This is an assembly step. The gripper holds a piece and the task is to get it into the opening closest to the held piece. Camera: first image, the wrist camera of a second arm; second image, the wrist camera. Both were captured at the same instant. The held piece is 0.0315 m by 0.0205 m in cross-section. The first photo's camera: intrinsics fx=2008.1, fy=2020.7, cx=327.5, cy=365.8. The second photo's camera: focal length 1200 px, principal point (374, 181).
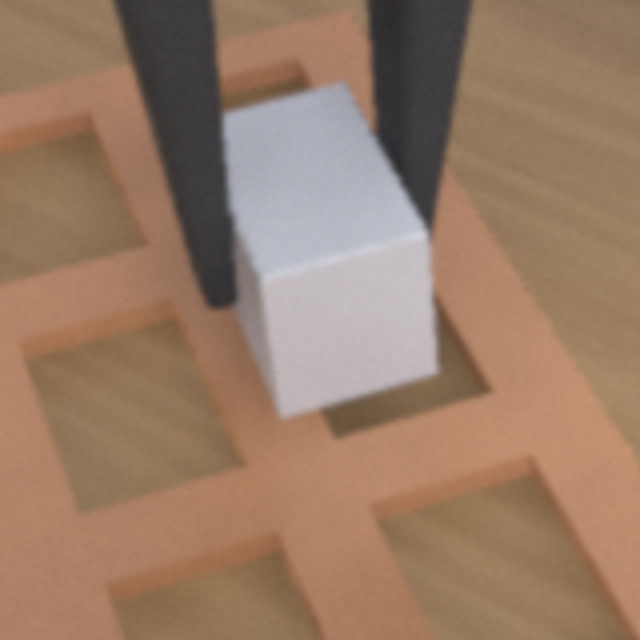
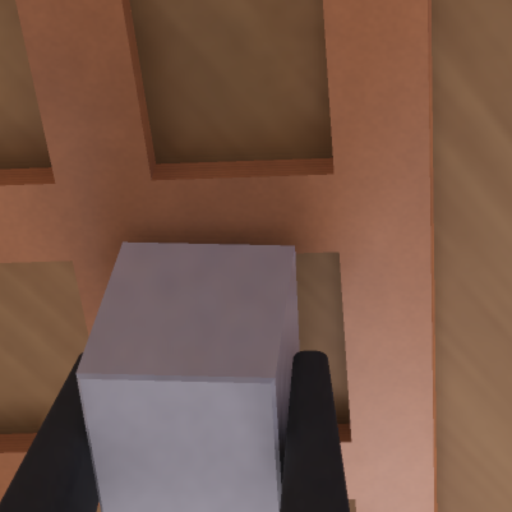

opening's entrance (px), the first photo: (369, 331)
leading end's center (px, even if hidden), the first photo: (321, 316)
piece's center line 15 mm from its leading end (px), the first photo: (311, 228)
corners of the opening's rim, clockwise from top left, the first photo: (253, 275), (401, 234), (494, 392), (334, 439)
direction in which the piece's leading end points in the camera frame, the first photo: [0.08, 0.70, 0.71]
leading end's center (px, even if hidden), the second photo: (218, 343)
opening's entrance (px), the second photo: (263, 355)
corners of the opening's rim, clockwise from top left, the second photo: (164, 257), (339, 251), (351, 442), (195, 447)
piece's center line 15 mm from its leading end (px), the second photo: (199, 428)
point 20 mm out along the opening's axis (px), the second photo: (250, 472)
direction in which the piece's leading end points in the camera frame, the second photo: [0.03, -0.55, 0.84]
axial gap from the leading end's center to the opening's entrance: 2 mm
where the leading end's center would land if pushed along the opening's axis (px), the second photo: (219, 335)
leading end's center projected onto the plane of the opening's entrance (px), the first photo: (322, 324)
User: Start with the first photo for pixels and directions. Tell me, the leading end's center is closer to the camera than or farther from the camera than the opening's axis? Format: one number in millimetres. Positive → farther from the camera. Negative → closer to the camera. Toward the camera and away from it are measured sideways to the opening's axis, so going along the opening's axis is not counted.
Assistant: 2
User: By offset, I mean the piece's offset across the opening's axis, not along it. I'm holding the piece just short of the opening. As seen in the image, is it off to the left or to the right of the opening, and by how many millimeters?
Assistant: To the left, 6 mm
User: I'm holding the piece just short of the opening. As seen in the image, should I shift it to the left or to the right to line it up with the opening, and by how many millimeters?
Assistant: To the right, 6 mm
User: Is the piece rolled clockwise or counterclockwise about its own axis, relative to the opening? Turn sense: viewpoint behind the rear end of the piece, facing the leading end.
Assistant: clockwise
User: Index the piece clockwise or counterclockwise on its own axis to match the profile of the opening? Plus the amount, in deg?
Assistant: 2.1 degrees counterclockwise
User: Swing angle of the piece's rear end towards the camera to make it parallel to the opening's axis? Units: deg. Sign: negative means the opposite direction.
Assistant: -0.4
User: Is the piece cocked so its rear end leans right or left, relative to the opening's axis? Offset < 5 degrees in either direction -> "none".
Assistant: none
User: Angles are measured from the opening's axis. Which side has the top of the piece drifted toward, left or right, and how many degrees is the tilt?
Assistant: Left, 2.2°
